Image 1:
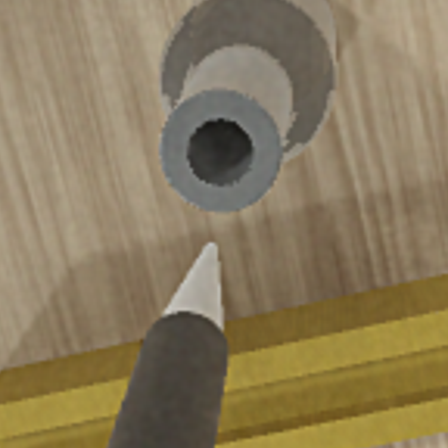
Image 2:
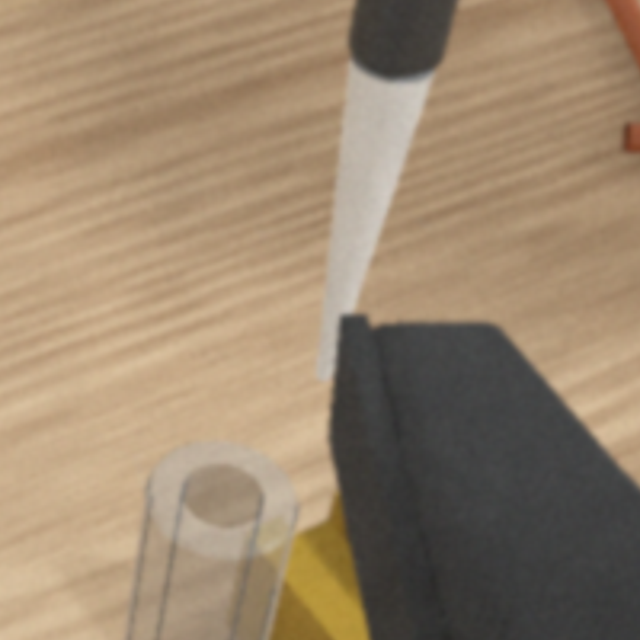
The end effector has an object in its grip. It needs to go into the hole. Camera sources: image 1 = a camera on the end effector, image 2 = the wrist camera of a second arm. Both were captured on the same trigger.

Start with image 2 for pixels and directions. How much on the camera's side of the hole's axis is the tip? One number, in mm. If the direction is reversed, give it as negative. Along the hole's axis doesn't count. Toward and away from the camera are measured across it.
-3.3
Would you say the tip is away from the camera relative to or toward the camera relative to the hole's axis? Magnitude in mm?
away, 3.3 mm
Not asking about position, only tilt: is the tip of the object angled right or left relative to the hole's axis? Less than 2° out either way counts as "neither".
neither
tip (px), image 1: (211, 248)
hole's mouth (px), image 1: (220, 152)
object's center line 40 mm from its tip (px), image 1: (173, 402)
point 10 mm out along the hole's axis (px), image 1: (212, 173)
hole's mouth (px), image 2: (222, 495)
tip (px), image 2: (323, 375)
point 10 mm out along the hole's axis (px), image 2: (239, 408)
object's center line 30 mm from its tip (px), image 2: (396, 46)
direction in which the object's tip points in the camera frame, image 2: [-0.02, 0.75, 0.67]
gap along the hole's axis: 12.0 mm
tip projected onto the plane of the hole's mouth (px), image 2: (298, 480)
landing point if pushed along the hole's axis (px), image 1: (220, 217)
